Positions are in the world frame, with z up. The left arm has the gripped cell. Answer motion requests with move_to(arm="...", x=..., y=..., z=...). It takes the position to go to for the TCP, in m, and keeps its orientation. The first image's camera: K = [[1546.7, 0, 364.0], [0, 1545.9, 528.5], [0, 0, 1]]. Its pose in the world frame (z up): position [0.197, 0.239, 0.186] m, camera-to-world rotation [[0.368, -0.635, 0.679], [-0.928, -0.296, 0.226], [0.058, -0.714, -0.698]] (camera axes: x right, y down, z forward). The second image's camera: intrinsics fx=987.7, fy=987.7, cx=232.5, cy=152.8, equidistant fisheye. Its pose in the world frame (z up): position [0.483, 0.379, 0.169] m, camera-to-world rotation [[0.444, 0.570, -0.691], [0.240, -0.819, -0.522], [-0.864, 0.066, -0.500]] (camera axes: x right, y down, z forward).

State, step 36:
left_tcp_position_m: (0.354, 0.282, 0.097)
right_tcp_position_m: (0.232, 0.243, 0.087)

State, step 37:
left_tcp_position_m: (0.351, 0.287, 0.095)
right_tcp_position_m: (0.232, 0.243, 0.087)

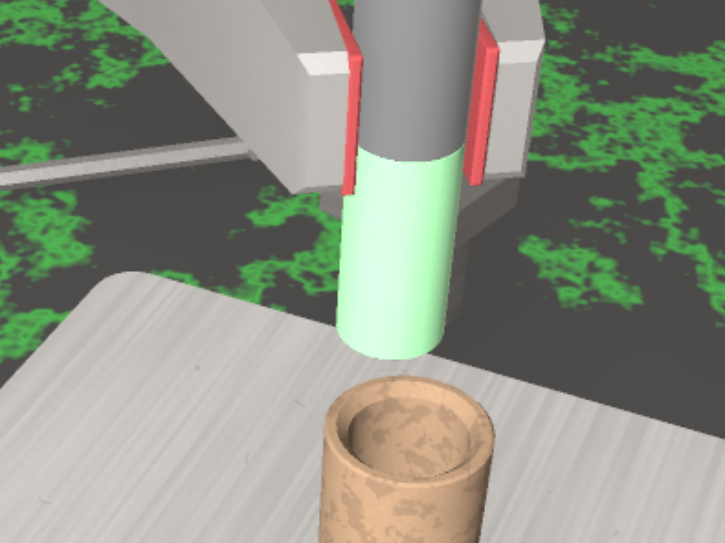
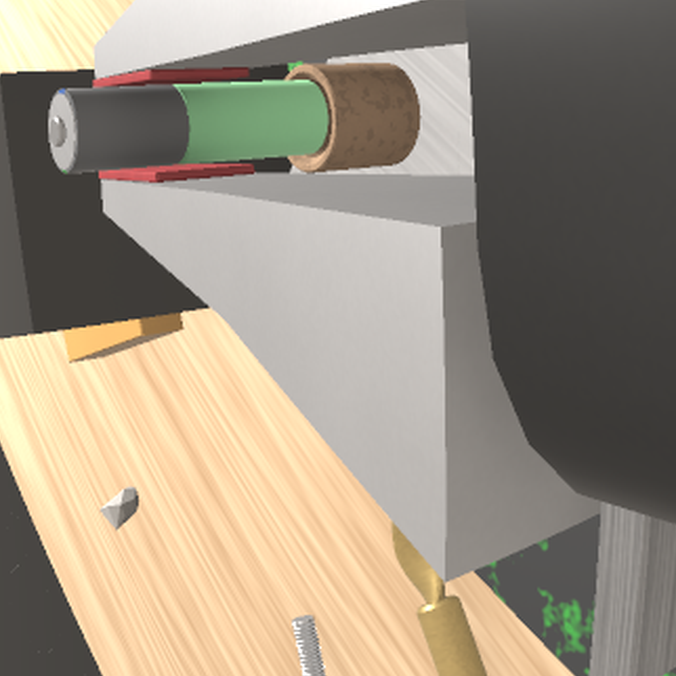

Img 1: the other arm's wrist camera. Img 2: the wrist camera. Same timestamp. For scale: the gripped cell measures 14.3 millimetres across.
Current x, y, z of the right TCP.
(0.232, 0.243, 0.087)
